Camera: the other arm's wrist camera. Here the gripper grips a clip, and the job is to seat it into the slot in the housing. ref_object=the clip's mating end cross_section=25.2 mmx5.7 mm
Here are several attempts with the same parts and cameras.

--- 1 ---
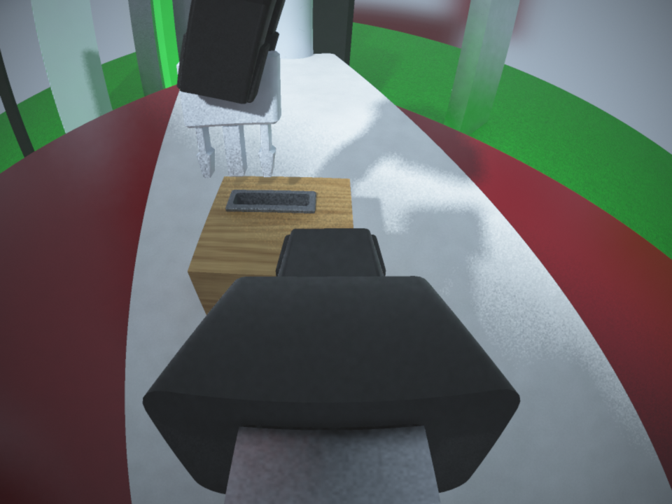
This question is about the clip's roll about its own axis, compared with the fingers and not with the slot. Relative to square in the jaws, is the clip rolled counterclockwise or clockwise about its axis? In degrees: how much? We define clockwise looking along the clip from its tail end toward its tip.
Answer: 0°
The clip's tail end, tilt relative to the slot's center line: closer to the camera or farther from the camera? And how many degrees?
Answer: farther, 6°
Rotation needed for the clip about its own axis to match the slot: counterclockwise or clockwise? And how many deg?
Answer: 0°
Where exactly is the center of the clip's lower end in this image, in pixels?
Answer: (238, 173)
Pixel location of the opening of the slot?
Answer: (271, 198)
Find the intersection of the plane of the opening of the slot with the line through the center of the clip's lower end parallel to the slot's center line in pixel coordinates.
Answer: (242, 198)
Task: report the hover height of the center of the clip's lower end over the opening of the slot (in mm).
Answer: 10.5 mm

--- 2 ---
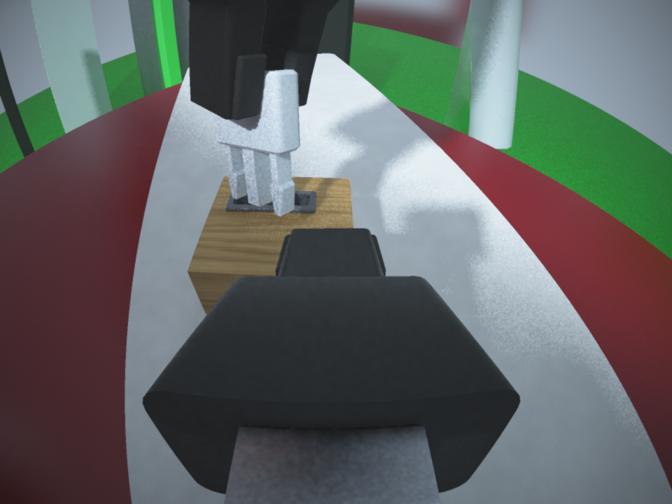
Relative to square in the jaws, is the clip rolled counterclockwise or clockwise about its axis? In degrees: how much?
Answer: 0°
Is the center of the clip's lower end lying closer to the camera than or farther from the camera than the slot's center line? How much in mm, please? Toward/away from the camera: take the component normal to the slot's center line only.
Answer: closer, 11.5 mm
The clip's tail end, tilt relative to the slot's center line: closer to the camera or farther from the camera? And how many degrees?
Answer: farther, 14°
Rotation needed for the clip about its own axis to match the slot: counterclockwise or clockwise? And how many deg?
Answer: counterclockwise, 39°
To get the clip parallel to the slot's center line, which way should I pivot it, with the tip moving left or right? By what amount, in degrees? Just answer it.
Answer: left, 1°
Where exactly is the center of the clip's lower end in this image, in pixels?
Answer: (261, 202)
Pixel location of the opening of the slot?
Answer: (271, 198)
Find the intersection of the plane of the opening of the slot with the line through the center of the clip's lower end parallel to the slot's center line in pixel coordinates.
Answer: (263, 222)
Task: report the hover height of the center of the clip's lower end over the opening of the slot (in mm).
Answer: 7.8 mm

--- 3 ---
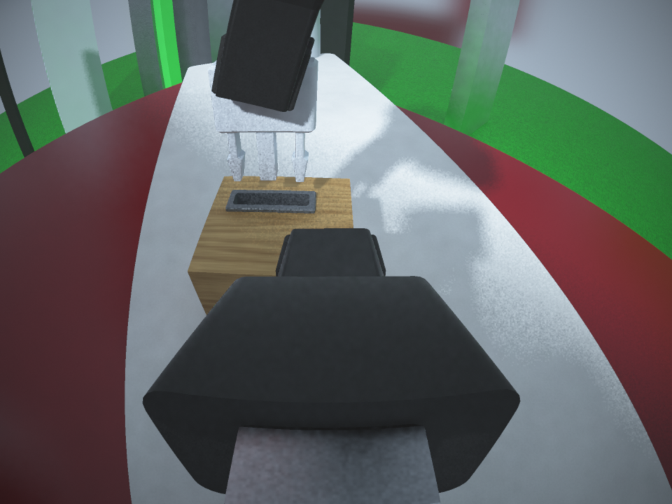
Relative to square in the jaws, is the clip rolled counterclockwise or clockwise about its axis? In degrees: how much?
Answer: 0°
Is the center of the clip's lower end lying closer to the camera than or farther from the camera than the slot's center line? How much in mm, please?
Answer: 0.0 mm
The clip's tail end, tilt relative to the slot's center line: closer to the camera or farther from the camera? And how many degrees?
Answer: 0°
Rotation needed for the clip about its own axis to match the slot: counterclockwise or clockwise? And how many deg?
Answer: 0°
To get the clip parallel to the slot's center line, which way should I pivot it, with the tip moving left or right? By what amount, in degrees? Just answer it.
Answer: 0°
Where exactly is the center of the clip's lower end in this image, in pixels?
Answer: (269, 176)
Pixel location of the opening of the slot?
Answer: (271, 198)
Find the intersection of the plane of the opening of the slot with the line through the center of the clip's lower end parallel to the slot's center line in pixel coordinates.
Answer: (271, 198)
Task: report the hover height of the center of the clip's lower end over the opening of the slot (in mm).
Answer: 9.2 mm

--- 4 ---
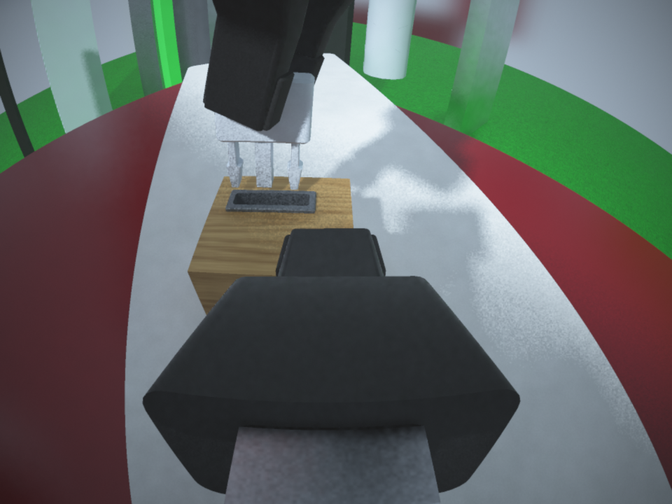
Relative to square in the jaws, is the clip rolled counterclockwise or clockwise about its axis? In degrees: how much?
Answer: counterclockwise, 19°
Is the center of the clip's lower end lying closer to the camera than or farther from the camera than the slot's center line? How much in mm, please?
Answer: farther, 4.3 mm
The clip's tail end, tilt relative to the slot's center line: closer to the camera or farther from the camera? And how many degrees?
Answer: farther, 1°
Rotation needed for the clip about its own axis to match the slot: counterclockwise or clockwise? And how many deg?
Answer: clockwise, 1°
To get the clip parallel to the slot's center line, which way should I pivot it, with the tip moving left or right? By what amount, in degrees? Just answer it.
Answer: right, 2°
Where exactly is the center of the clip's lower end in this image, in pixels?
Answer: (265, 183)
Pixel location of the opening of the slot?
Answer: (271, 198)
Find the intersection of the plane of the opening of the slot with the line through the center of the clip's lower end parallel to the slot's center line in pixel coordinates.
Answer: (266, 192)
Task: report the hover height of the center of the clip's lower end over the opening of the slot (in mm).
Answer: 3.6 mm

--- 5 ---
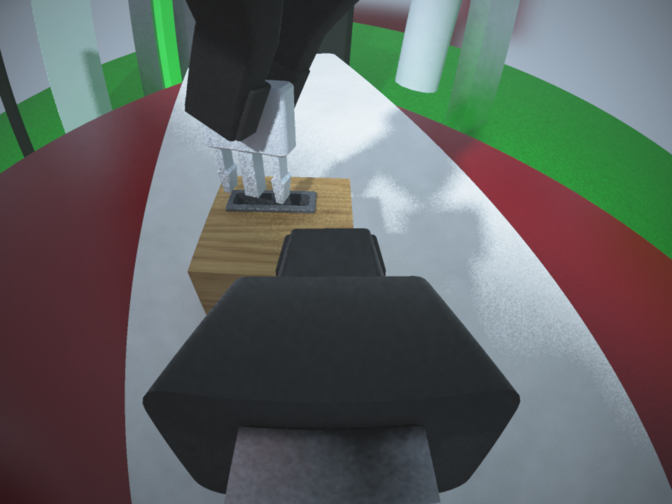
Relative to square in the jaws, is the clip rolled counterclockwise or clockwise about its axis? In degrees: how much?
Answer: counterclockwise, 8°
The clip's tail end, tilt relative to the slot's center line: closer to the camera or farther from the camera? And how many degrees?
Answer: farther, 1°
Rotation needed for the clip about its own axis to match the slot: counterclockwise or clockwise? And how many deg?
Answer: counterclockwise, 19°
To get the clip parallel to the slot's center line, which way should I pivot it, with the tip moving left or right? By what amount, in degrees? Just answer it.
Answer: left, 2°
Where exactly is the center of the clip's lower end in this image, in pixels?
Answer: (256, 192)
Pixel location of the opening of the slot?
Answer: (271, 198)
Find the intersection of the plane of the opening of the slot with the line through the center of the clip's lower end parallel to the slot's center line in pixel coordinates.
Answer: (256, 199)
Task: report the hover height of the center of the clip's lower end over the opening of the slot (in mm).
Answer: 2.7 mm

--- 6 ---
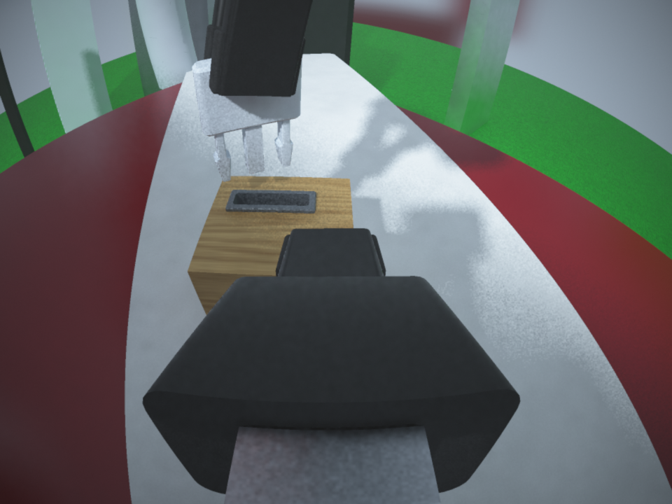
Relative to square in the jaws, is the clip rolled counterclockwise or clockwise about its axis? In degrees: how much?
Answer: 0°
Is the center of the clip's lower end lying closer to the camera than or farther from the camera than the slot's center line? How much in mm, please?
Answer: farther, 3.3 mm
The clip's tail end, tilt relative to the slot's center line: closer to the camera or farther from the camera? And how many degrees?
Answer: closer, 4°
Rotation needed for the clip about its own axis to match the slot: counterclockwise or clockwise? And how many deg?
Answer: clockwise, 25°
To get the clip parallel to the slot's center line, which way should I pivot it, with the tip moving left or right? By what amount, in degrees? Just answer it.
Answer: 0°
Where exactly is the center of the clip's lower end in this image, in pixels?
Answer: (255, 168)
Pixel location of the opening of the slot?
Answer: (271, 198)
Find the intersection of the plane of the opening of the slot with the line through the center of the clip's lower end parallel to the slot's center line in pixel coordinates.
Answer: (258, 194)
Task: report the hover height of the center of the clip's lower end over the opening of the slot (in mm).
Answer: 10.7 mm

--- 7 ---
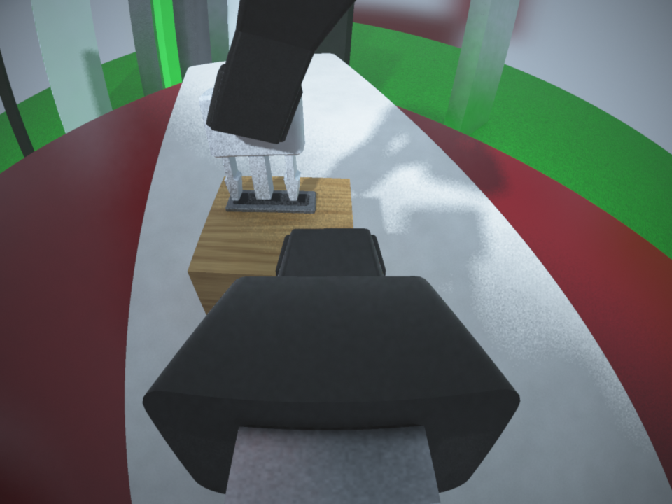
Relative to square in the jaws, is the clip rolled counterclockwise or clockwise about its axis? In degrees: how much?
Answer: clockwise, 11°
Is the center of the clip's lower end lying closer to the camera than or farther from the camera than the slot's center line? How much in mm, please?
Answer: farther, 1.3 mm
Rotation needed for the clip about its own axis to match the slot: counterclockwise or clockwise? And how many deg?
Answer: counterclockwise, 3°
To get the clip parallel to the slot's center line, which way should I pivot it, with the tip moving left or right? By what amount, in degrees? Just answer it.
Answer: left, 3°
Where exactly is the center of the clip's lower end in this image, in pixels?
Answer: (265, 195)
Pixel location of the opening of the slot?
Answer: (271, 198)
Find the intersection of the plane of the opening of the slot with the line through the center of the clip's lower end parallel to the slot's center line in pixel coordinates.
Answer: (265, 197)
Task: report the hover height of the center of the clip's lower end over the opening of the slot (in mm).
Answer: 0.9 mm

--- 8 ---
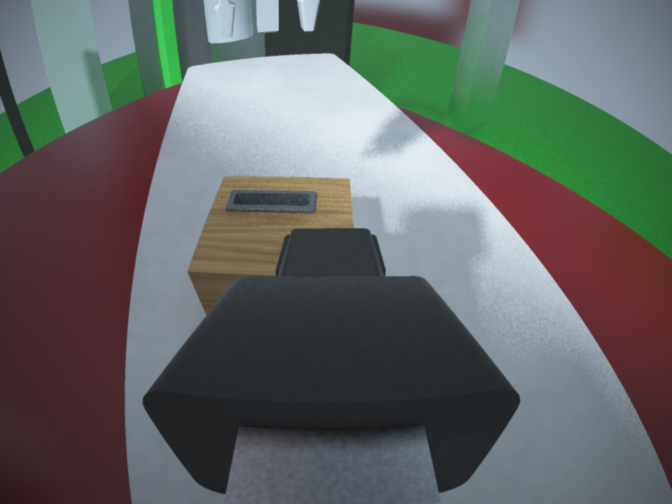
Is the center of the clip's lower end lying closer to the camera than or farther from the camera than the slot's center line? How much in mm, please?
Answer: closer, 1.5 mm
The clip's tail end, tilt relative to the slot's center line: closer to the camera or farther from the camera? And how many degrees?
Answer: closer, 5°
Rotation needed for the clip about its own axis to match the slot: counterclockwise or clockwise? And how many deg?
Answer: clockwise, 13°
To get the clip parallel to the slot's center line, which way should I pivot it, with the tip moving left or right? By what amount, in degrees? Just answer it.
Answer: left, 1°
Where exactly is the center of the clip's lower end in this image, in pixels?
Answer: (267, 30)
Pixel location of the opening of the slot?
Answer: (271, 198)
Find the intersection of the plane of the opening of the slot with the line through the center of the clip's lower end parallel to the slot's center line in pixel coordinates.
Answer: (275, 201)
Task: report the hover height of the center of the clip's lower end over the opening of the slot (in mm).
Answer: 55.7 mm
